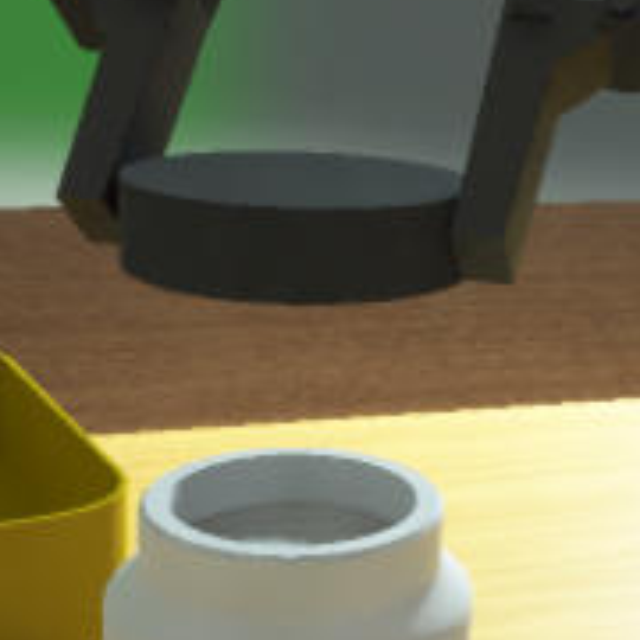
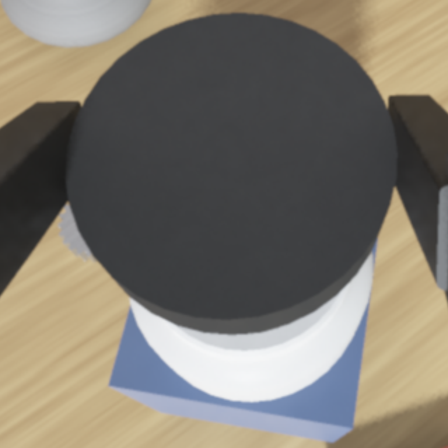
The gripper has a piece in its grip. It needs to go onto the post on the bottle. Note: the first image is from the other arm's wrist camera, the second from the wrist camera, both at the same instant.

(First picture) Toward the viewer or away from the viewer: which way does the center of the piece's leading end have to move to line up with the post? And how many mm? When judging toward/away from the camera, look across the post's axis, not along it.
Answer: Away, 0.4 mm
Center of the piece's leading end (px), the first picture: (298, 263)
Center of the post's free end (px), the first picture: (294, 496)
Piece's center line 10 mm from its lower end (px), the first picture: (299, 202)
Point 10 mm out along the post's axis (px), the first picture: (295, 439)
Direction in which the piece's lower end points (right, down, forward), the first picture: [-0.06, 0.97, 0.23]
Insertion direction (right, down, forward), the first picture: [-0.06, 0.97, 0.22]
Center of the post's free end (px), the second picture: (248, 241)
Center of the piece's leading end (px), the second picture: (239, 180)
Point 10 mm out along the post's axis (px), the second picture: (246, 229)
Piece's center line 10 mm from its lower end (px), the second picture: (235, 159)
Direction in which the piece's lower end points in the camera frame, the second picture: [-0.06, 0.46, 0.88]
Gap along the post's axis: 40.1 mm
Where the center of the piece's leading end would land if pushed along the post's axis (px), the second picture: (248, 239)
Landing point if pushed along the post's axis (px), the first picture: (293, 497)
